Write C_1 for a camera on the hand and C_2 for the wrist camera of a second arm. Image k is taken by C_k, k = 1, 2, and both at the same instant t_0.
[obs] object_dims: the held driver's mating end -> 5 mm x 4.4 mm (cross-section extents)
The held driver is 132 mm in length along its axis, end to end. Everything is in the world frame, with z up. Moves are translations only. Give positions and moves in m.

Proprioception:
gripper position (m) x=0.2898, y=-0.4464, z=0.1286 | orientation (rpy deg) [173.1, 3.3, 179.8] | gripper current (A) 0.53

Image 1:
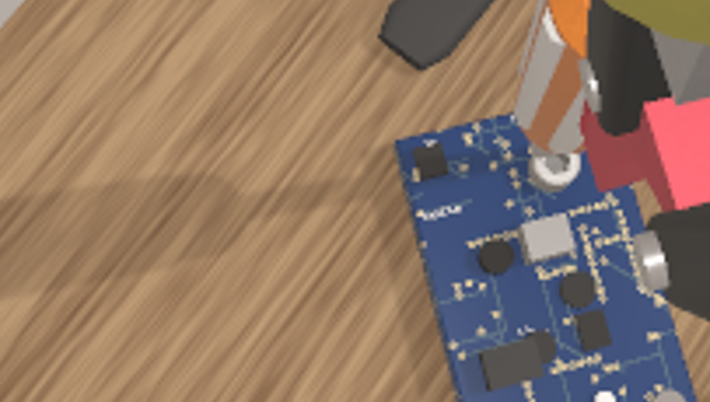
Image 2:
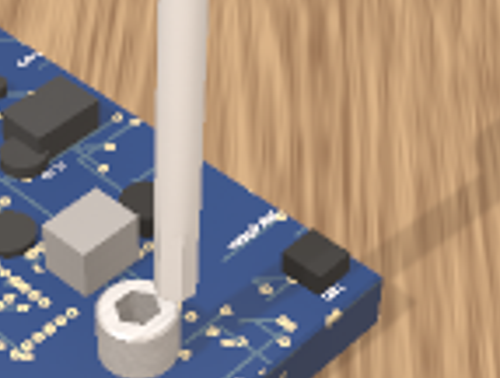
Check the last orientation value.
[173.1, 3.3, 179.8]
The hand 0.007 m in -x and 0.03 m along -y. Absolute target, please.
x=0.2828, y=-0.4764, z=0.1286
